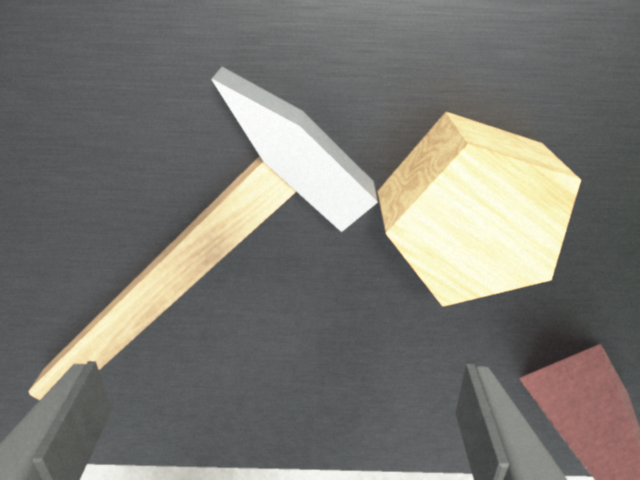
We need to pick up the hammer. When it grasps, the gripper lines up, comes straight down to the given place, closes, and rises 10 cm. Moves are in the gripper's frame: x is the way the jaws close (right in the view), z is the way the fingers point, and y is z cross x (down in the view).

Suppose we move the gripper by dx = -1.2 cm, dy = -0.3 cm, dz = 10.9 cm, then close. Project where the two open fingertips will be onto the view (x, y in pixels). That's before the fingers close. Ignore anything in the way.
(174, 180) and (371, 181)

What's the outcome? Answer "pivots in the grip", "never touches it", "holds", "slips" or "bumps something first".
never touches it

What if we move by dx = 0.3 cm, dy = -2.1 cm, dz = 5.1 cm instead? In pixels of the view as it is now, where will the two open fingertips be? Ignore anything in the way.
(163, 205) and (440, 206)

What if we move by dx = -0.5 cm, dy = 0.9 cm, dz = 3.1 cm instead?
(134, 325) and (414, 327)

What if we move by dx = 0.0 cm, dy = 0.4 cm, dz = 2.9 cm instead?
(146, 318) and (434, 320)
